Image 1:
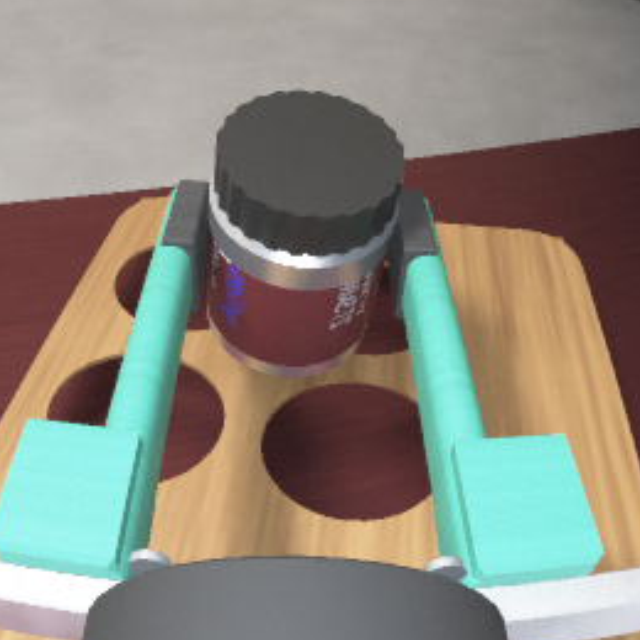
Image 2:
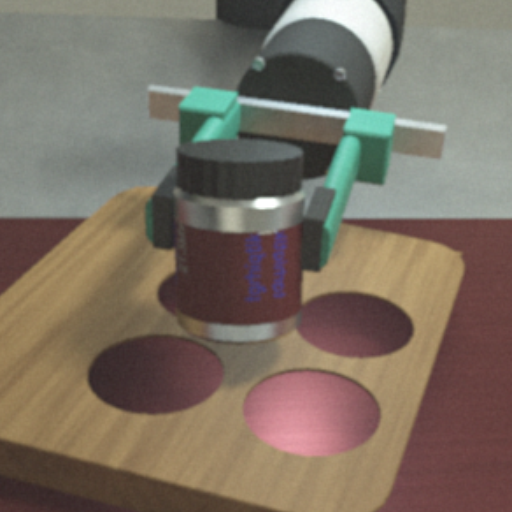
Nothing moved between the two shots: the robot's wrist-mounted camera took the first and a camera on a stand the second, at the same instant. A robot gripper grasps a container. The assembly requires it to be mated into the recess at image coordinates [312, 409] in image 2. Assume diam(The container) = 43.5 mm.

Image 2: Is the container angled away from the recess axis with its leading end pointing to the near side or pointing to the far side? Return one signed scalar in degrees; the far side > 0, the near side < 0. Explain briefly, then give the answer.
If it were straight, the container would be seen about 56° from end-on
It's seen about 70° from end-on
Its back end leans 70 - 56 = 14° to the far side, so its leading end points to the near side
Answer: -14
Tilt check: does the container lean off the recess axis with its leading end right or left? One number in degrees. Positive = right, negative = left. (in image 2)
2
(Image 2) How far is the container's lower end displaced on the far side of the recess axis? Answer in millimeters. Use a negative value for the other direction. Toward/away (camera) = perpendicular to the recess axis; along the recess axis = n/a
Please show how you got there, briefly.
Image 2: leading end at (239, 323), recess at (312, 409)
Image 1: leading end at (286, 313), recess at (187, 281)
Let g be the gap along the axis, d the offset away from image 2's camera, and s the offset to the right in image 2
s ≈ -26.3 mm
In image 2 it looks 27.7 mm out along the axis: 0.78 g + 0.62 d + 0.03 s = 27.7
In image 1 it looks -10.3 mm out along the axis: 0.78 g - 0.63 d = -10.3
Solving: g = 11.9 mm, d = 31.0 mm
Answer: 31.0
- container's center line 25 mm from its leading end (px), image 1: (295, 254)
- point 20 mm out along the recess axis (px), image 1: (184, 229)
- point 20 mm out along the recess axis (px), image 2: (316, 360)
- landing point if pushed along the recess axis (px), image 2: (238, 351)
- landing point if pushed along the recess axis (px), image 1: (285, 344)
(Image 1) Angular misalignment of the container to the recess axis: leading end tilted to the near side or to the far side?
far side
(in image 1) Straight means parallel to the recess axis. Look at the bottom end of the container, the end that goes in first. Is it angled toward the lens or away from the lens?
away
